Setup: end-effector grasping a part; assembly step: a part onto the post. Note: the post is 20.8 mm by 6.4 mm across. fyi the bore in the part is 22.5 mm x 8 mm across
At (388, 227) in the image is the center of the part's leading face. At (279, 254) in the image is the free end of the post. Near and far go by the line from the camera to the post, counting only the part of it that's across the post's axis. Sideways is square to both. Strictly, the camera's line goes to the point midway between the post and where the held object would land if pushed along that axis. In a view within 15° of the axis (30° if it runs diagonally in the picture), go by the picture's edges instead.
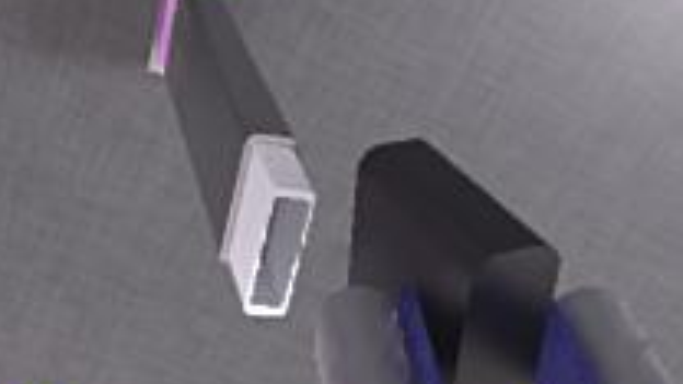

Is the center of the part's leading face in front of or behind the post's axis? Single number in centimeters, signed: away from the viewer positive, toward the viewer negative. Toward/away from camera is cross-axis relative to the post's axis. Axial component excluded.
-0.16

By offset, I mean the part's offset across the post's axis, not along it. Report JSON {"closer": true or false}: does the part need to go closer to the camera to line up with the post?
{"closer": false}

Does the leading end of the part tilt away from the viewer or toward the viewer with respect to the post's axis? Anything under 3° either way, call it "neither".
Toward

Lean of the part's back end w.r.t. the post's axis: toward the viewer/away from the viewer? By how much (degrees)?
Away, 6°

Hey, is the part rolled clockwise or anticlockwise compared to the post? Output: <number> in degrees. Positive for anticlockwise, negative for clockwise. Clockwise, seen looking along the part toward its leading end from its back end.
12

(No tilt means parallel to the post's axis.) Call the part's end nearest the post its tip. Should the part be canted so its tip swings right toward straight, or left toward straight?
Right

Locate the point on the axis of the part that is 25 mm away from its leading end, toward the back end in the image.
(482, 324)

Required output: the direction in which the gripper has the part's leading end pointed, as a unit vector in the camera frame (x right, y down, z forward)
[-0.34, -0.56, 0.75]

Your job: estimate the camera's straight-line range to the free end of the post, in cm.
15.8 cm

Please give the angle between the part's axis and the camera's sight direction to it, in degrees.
40°

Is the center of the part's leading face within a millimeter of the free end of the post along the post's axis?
No

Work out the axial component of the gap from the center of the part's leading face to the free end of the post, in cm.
0.94 cm

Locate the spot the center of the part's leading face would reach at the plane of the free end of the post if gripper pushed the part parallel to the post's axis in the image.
(370, 197)
